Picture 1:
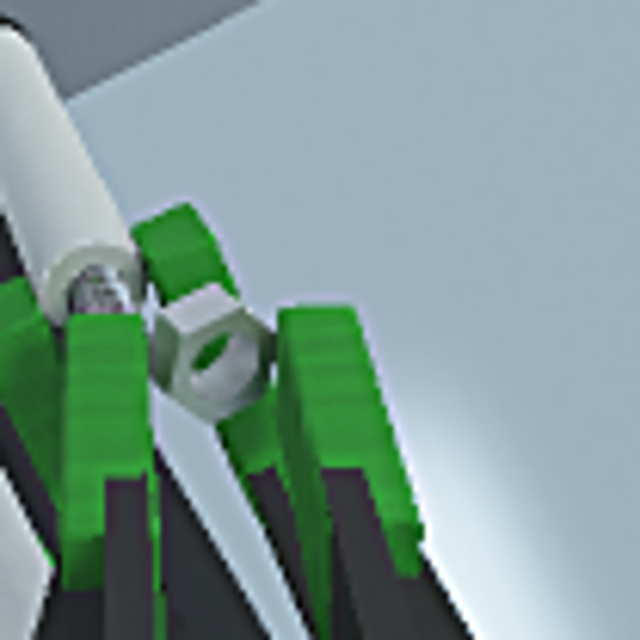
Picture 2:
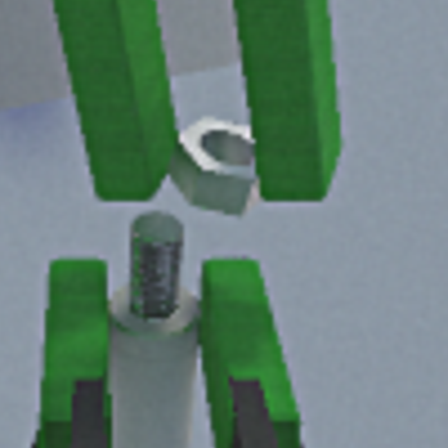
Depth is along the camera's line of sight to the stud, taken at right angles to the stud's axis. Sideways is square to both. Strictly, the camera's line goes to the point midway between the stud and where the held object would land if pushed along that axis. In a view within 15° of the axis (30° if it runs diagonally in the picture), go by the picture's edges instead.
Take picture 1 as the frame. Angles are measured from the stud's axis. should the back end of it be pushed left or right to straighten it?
left
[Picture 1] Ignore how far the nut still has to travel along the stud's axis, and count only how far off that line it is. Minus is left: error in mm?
8.4 mm
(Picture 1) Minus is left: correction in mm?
-8.4 mm
